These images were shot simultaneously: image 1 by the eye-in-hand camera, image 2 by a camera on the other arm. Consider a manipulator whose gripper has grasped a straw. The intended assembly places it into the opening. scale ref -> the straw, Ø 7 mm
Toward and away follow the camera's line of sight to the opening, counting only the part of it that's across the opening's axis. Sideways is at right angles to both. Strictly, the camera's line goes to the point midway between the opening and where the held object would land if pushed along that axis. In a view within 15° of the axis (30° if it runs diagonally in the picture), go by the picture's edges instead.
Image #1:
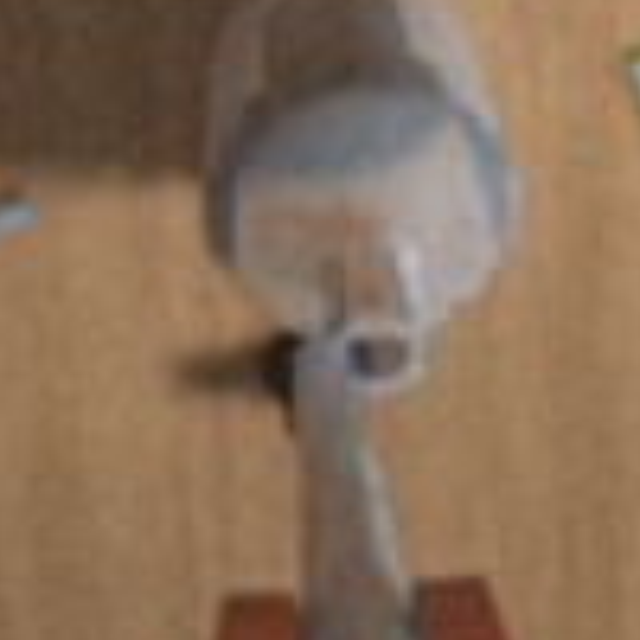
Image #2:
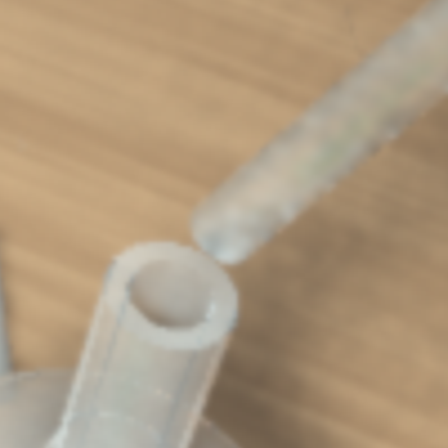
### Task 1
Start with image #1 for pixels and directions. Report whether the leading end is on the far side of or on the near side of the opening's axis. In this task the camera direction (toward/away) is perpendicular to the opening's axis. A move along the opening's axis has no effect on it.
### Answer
Near side

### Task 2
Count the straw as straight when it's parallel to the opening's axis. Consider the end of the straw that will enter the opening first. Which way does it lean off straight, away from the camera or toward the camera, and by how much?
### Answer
Away from the camera, 19°

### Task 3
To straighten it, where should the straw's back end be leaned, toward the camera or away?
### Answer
It should be leaned away from the camera.

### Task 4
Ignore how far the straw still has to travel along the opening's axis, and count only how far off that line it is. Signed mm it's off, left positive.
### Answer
7 mm

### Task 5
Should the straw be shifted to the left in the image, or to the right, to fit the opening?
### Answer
It should be shifted to the right.

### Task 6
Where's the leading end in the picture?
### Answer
(321, 361)

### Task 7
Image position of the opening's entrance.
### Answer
(377, 356)

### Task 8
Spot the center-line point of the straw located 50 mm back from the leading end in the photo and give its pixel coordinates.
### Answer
(331, 437)

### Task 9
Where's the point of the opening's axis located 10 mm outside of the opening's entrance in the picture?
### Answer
(382, 391)

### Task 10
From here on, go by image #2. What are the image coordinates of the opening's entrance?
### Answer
(171, 294)

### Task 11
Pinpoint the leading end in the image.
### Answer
(221, 231)

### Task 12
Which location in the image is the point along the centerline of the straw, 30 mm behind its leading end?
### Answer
(392, 87)

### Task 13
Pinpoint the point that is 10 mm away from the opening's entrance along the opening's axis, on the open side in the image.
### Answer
(191, 234)

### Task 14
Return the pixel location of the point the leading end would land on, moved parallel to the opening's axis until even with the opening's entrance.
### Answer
(214, 253)

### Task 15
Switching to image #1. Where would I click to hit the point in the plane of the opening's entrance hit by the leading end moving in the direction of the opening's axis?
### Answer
(320, 349)
